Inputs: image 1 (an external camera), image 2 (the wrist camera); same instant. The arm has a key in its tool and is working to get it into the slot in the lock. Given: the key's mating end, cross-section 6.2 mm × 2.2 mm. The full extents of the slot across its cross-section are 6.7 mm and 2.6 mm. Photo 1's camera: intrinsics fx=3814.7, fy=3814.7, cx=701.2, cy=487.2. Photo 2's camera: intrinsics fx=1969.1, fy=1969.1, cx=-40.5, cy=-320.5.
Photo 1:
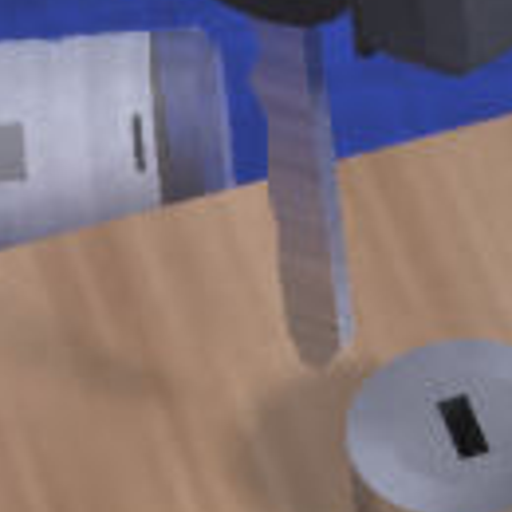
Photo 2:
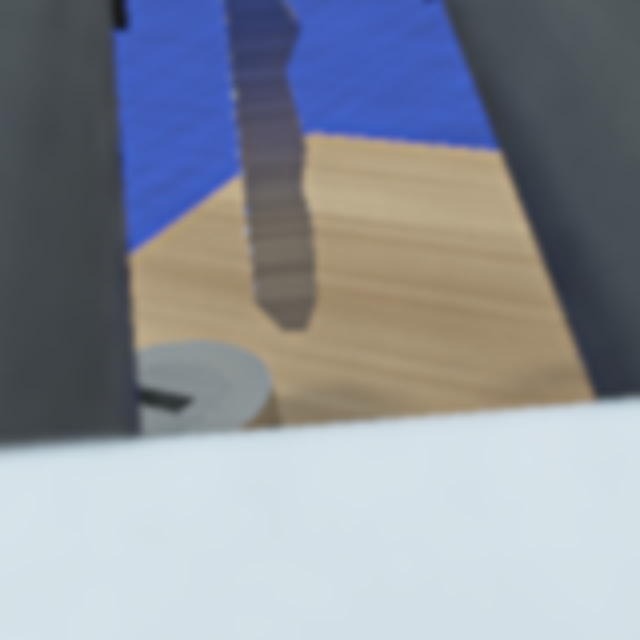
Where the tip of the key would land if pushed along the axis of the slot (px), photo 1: [323, 385]
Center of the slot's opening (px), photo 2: [157, 399]
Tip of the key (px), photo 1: [320, 360]
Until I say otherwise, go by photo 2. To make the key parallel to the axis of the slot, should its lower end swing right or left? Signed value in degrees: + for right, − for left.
7
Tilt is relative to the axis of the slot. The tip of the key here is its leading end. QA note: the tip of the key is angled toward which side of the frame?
Left
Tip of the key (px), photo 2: [294, 323]
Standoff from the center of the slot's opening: 3.2 mm
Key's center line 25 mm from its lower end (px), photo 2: [268, 54]
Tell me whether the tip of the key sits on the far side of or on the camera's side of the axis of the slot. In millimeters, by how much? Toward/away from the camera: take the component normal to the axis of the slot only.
Far side, 1.0 mm
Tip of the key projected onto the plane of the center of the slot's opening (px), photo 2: [303, 359]
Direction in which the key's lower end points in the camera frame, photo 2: [0.13, 0.95, 0.28]
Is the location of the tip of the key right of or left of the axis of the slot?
Right
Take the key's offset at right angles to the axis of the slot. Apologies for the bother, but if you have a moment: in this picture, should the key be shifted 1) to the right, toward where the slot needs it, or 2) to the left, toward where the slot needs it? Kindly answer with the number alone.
2
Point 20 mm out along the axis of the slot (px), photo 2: [100, 175]
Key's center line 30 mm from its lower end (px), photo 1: [281, 54]
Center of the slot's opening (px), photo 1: [463, 427]
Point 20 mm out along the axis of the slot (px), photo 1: [450, 263]
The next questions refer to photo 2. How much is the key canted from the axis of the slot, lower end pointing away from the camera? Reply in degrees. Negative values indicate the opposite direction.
9
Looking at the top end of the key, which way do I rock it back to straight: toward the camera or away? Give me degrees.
Away from the camera, 9°
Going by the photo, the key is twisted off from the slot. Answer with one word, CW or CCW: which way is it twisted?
CCW
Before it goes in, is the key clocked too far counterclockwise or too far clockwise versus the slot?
counterclockwise
